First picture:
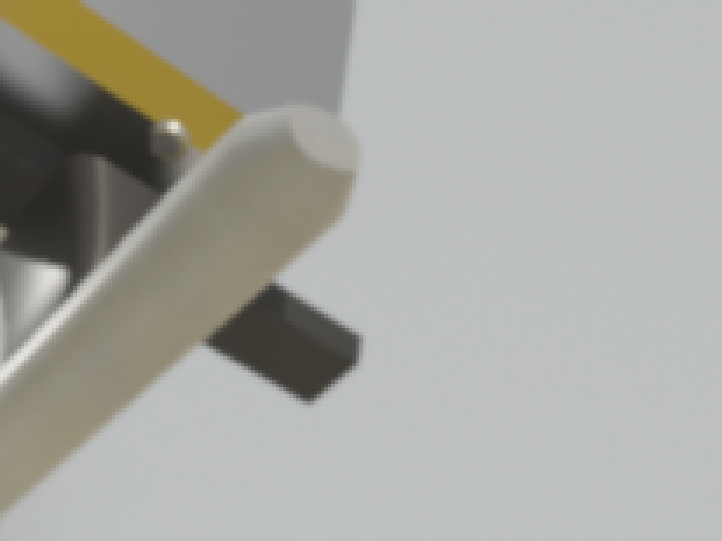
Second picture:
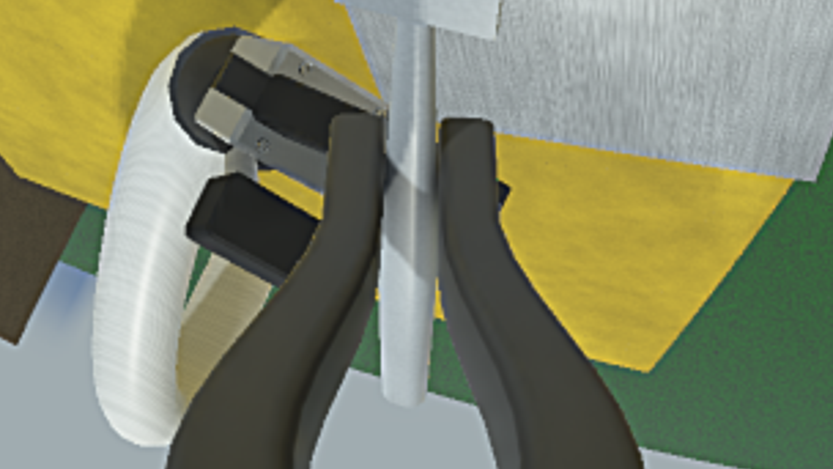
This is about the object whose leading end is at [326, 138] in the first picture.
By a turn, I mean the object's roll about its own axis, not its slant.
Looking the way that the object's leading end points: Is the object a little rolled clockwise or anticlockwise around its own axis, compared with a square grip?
Clockwise

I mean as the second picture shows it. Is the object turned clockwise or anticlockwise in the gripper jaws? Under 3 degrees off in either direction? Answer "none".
Clockwise

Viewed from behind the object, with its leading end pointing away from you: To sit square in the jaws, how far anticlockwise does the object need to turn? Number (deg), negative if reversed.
17
